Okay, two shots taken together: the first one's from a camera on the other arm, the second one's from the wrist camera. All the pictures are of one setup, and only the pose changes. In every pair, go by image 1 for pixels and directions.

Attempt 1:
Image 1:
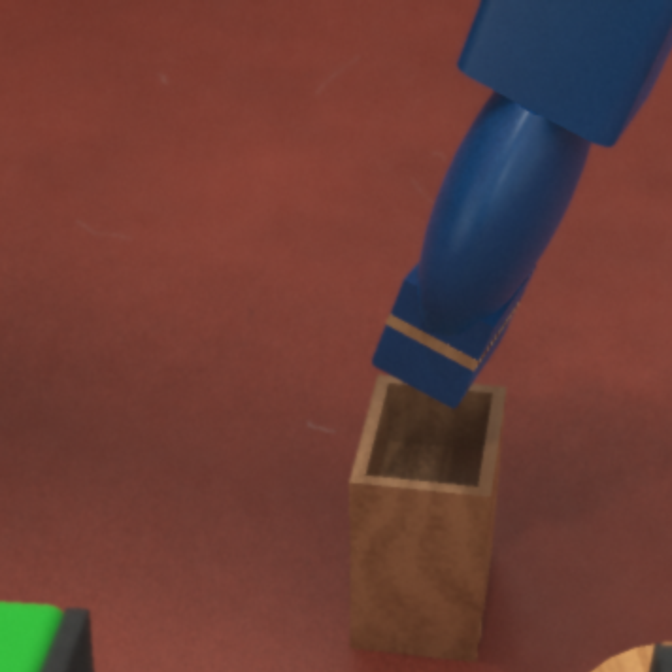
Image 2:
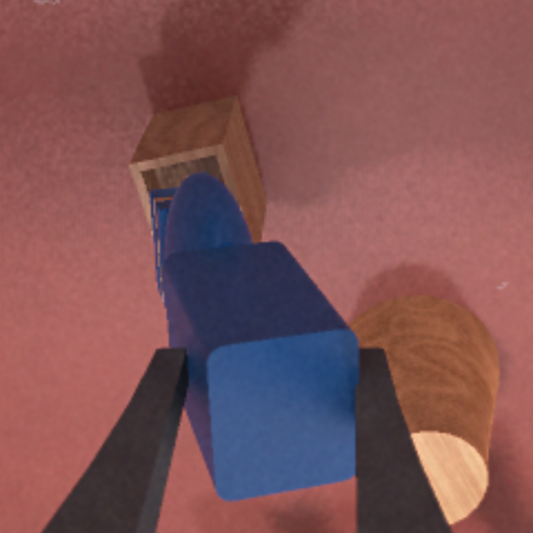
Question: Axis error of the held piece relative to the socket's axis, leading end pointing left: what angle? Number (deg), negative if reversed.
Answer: 18

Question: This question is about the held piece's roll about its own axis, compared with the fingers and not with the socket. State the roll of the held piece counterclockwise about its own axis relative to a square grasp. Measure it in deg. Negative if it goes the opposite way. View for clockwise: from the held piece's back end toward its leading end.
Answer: 1

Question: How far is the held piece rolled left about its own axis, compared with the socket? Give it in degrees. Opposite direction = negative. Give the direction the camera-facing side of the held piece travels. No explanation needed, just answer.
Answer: 13

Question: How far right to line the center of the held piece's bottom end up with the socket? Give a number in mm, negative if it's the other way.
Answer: 0
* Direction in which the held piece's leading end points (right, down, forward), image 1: [-0.33, 0.64, 0.69]

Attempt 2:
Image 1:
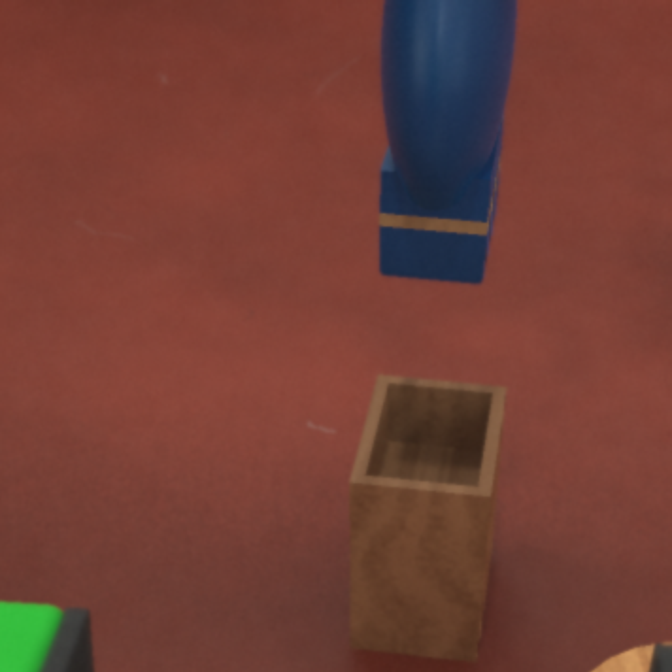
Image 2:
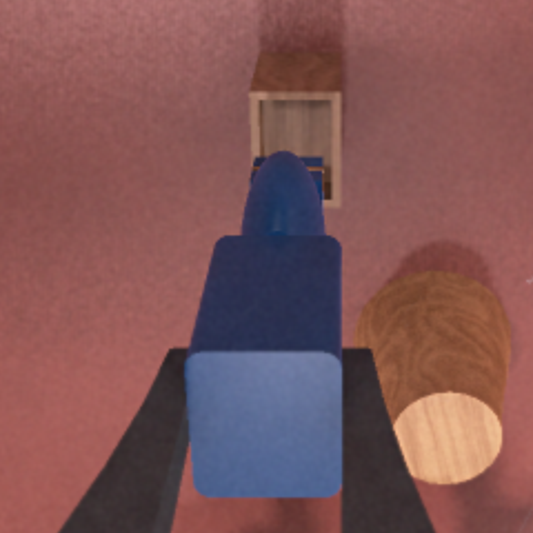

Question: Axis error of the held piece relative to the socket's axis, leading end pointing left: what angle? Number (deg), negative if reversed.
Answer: 0

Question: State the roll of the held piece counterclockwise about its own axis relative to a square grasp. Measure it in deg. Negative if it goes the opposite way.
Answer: 0

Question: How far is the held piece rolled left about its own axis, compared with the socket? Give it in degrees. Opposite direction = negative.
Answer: 0

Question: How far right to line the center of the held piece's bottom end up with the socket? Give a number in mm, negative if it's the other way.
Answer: 0
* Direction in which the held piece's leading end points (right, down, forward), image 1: [-0.02, 0.70, 0.71]
